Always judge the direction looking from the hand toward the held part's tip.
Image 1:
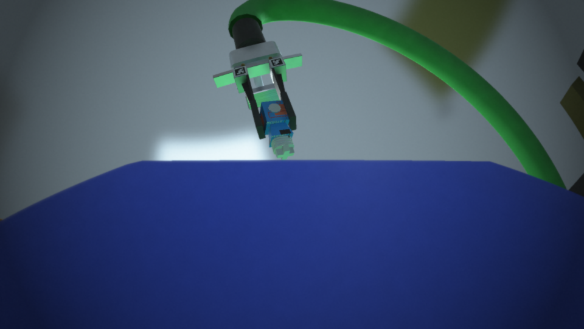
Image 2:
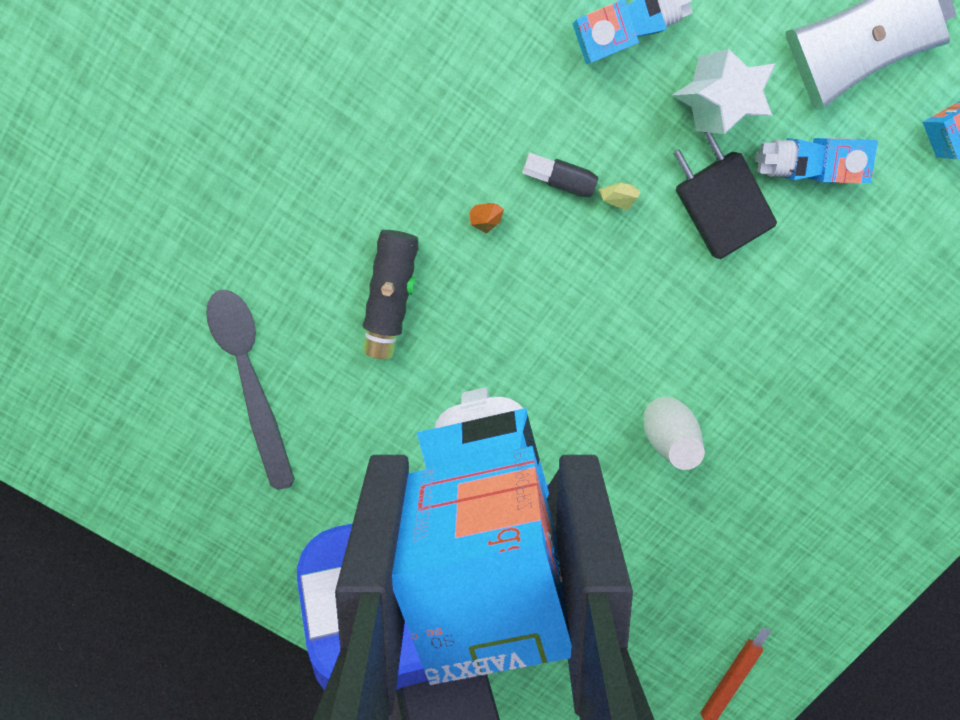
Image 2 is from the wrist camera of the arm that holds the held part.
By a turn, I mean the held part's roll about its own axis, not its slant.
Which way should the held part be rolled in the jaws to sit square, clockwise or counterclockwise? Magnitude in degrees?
clockwise, 14°
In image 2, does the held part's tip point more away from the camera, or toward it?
away
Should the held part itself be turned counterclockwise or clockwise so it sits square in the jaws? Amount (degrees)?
clockwise, 14°
